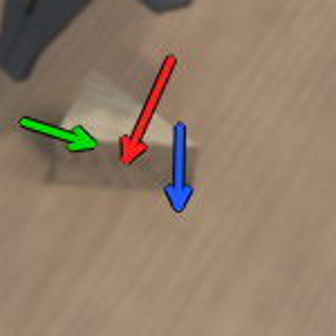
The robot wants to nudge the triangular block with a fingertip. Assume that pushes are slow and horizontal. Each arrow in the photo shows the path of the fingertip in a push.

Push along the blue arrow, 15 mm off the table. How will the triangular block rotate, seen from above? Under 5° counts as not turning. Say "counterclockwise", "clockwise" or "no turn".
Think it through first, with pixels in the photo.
The push goes from [179, 126] to [178, 206].
In the photo, it goes mostly down.
The center of mass is at [113, 140].
The push's line passes right of the center of mass.
Pushing down, right of the center of mass, turns it clockwise.
Answer: clockwise
